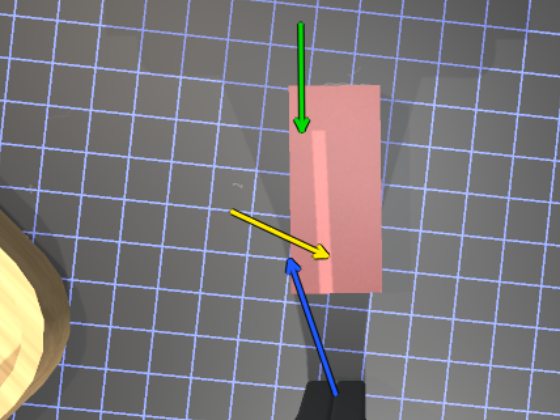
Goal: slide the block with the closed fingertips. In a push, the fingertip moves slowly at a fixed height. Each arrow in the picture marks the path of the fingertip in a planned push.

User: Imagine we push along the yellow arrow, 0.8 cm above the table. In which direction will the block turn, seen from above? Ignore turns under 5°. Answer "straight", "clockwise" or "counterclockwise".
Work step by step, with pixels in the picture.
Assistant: The push goes from (232, 211) to (326, 255).
In the picture, it goes mostly right.
The center of mass is at (338, 186).
The push's line passes below the center of mass.
Pushing right, below the center of mass, turns it counterclockwise.
Answer: counterclockwise
